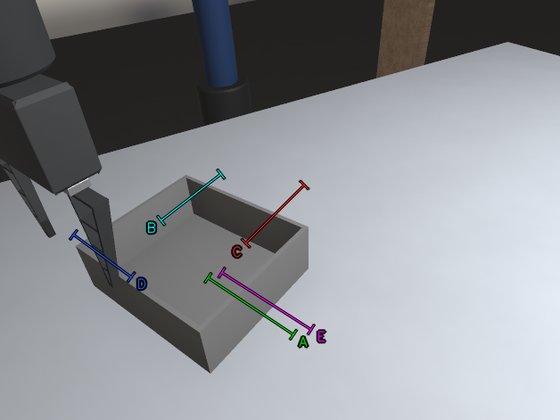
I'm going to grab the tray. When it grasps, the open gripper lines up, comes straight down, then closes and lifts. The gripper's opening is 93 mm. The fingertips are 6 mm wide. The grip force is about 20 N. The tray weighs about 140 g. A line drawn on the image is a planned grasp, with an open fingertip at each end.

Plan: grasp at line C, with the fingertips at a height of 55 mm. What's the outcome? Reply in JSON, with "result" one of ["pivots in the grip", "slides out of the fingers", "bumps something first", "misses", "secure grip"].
{"result": "misses"}
